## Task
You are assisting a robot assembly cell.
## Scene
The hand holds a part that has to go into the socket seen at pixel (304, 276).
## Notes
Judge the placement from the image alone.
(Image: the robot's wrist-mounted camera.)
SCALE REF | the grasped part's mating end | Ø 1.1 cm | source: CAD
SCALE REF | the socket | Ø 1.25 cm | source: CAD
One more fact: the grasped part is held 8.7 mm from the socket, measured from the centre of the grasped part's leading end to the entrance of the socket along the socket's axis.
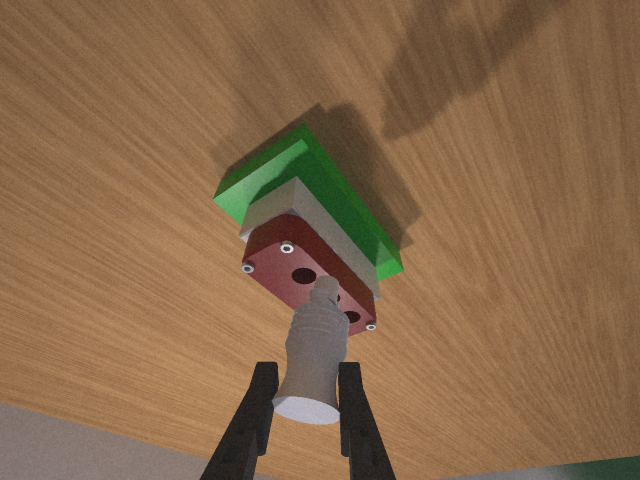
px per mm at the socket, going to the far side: 1.3
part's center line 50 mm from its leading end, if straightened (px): x=327, y=397
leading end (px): x=327, y=282
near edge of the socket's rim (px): x=304, y=267
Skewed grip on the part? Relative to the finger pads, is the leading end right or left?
right
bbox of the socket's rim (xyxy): [291, 267, 316, 284]
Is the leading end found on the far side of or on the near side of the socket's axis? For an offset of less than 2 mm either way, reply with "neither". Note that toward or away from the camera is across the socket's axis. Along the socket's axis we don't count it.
near side
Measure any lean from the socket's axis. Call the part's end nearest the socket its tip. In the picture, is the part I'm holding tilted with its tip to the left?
No
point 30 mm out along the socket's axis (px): x=300, y=330
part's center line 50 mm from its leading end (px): x=307, y=396
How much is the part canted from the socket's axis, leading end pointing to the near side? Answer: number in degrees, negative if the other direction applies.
1
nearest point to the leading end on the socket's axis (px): x=303, y=290
